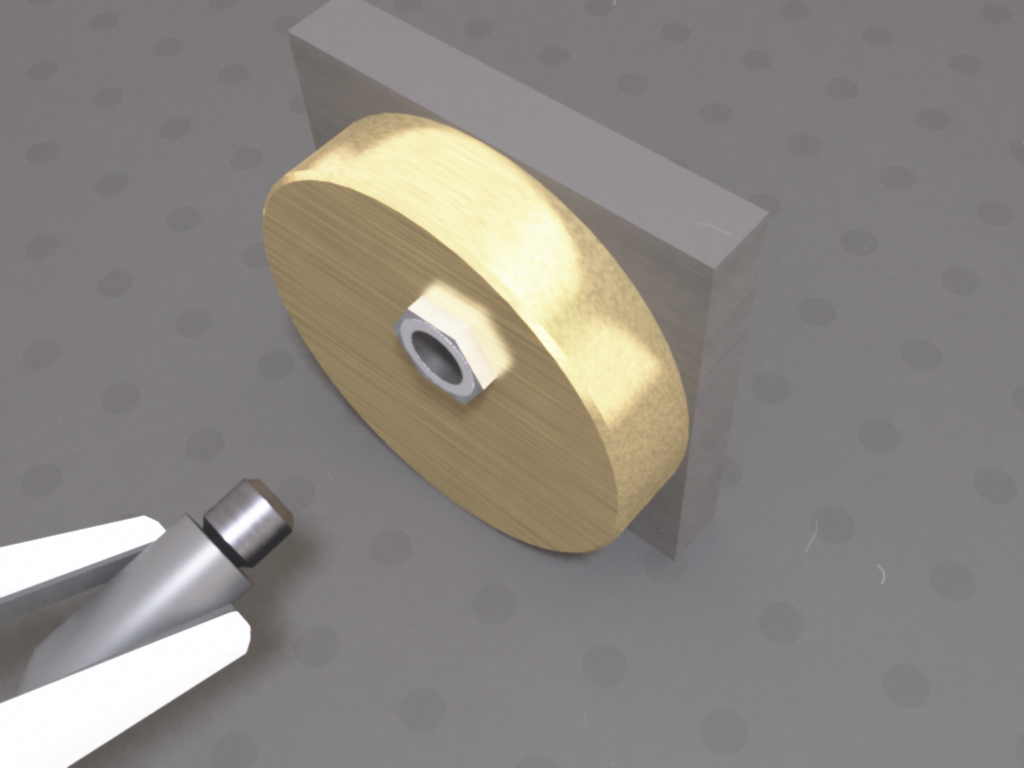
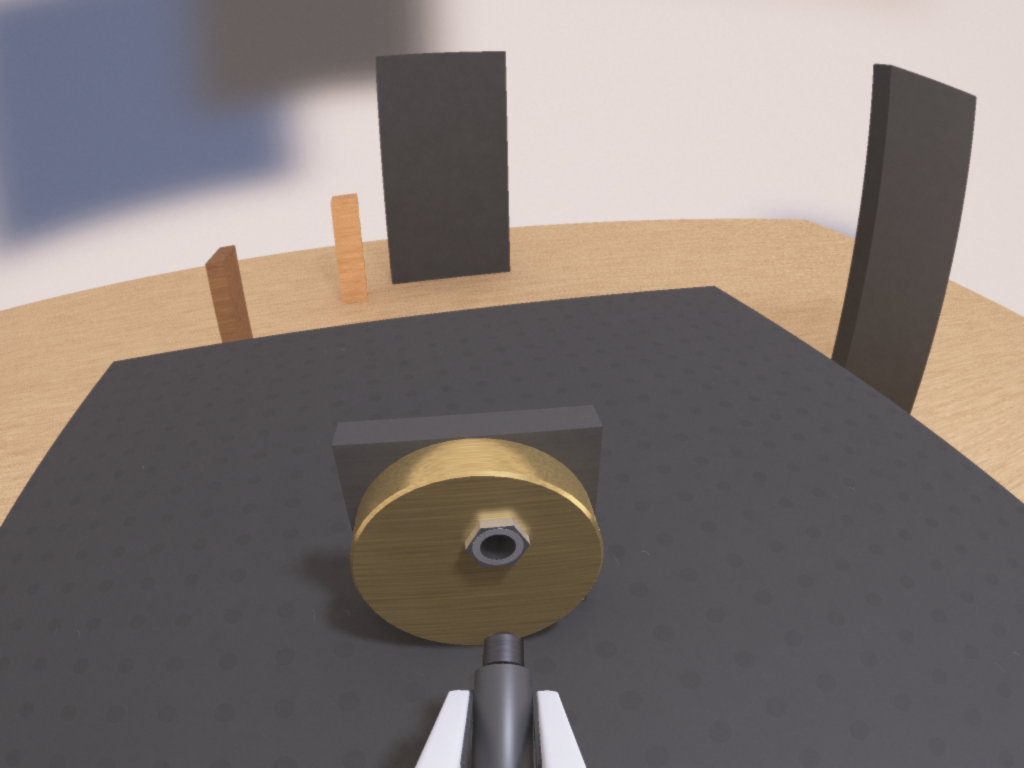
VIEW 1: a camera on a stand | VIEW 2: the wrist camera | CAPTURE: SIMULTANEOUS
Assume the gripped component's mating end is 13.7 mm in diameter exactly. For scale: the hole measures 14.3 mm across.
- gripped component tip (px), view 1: (276, 497)
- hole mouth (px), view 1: (436, 357)
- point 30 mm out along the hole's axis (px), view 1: (332, 454)
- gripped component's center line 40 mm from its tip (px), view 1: (110, 648)
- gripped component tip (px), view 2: (503, 637)
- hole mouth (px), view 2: (498, 547)
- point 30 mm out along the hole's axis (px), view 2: (505, 605)
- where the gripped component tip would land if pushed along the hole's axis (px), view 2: (492, 549)
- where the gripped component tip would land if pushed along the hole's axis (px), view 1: (430, 356)

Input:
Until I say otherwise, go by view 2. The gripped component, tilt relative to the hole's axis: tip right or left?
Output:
right

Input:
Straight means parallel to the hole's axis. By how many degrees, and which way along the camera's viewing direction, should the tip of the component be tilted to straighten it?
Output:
9° away from the camera

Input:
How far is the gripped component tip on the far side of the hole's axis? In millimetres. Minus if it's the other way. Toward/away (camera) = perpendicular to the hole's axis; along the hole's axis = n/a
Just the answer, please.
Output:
1
